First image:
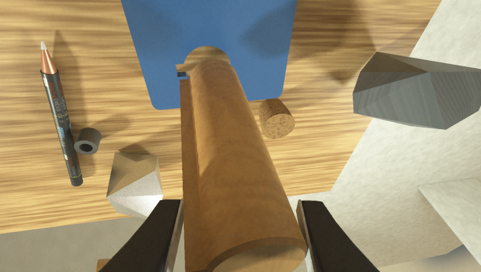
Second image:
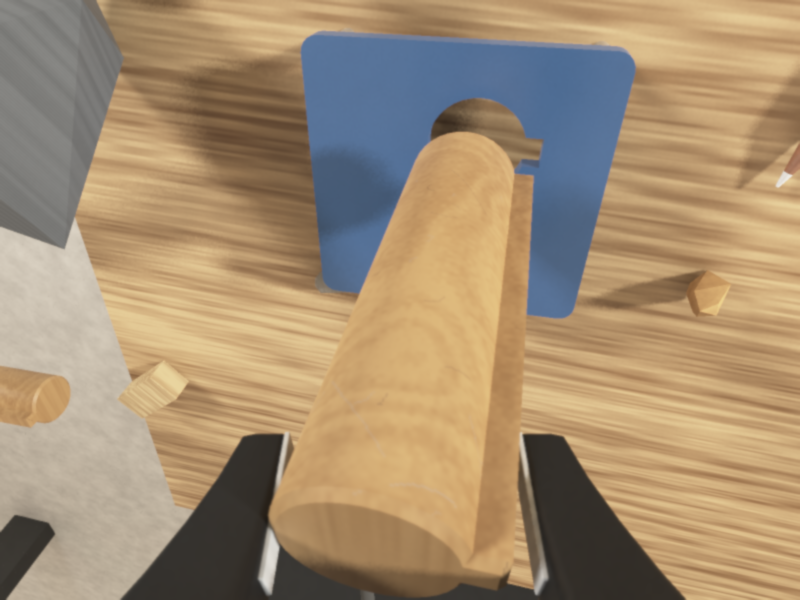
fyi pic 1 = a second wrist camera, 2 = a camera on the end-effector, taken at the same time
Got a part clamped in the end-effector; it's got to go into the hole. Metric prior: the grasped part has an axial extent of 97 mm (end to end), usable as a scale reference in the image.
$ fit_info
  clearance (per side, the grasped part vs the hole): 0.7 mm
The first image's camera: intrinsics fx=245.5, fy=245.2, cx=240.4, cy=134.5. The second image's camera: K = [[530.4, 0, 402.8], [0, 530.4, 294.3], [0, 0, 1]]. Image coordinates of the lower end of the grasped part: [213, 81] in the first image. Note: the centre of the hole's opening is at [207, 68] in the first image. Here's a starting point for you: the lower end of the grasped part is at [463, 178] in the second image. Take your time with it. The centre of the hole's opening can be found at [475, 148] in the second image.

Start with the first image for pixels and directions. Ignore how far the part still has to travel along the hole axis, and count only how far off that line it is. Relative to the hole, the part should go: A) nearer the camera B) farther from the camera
B

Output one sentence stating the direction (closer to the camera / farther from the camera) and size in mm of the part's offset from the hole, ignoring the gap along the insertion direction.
The part is 1.5 mm closer to the camera.

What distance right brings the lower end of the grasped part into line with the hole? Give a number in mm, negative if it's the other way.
-1.8

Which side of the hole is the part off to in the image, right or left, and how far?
Right, 1.8 mm

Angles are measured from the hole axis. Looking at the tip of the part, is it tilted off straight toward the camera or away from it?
Away

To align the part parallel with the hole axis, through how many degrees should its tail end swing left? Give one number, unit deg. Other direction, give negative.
+1

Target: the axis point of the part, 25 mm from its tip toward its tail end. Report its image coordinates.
[219, 107]

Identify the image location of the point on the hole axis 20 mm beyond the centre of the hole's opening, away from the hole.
[211, 87]

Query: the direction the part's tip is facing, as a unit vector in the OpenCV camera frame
[-0.20, -0.64, 0.74]

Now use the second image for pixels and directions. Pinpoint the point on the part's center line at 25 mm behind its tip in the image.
[449, 232]

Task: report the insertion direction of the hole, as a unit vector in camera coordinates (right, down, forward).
[0.19, -0.59, 0.79]

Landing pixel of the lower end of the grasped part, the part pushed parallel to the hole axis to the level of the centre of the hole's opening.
[469, 153]

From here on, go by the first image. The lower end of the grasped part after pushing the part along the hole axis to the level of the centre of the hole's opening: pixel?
[210, 65]
